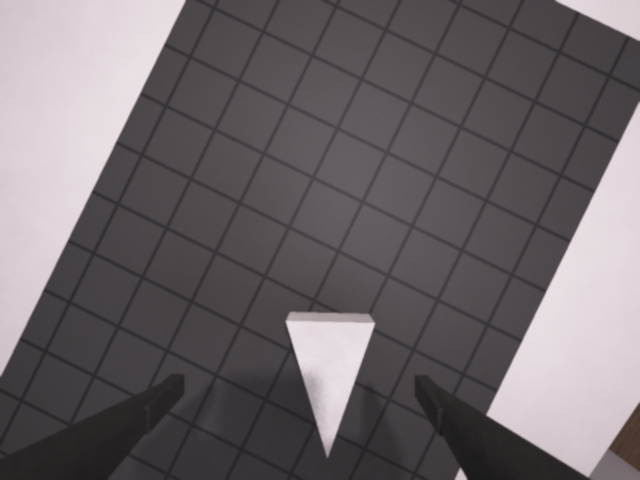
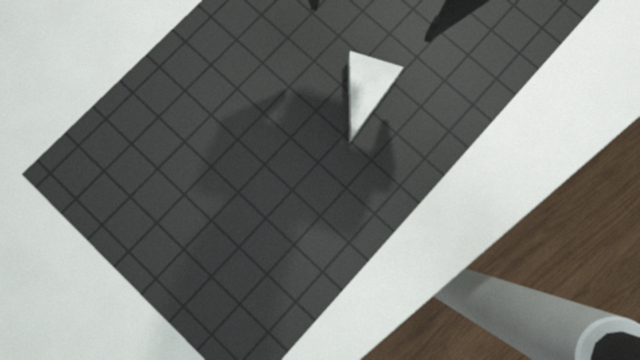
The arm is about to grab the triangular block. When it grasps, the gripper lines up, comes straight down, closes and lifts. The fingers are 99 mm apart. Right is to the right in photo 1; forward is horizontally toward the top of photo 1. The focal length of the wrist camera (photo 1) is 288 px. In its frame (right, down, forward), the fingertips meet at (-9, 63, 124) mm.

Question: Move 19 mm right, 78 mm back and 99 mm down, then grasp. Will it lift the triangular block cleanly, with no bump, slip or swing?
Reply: Yes.
